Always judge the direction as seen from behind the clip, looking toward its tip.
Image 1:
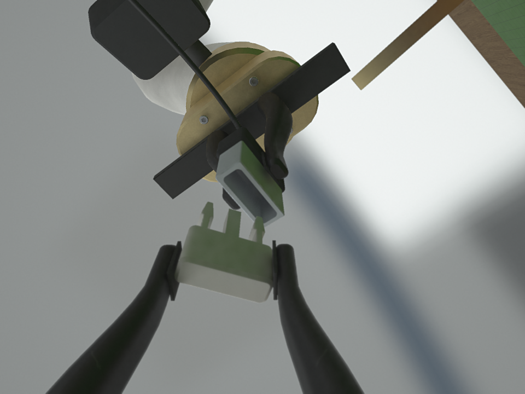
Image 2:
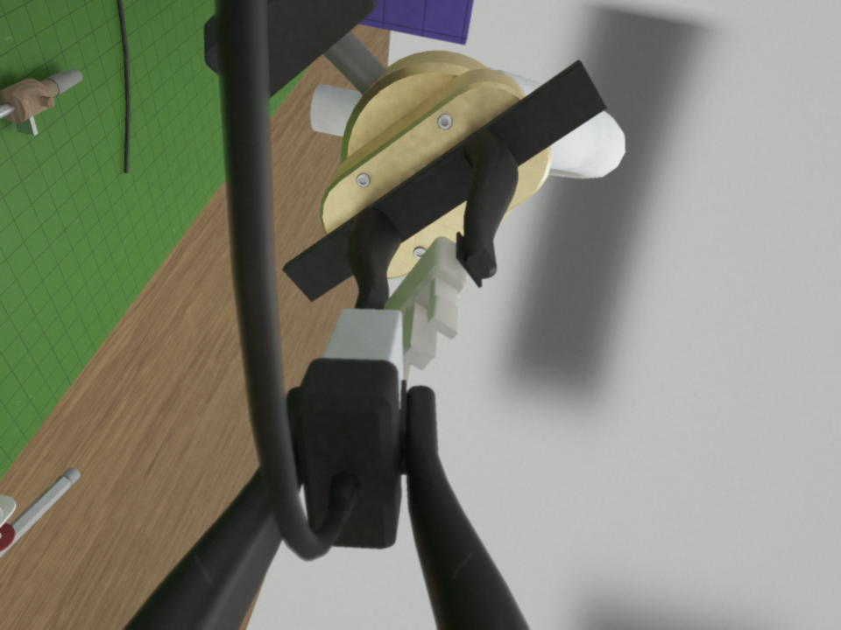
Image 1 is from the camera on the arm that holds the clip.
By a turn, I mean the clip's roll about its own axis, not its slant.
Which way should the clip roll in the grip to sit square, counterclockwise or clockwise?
counterclockwise
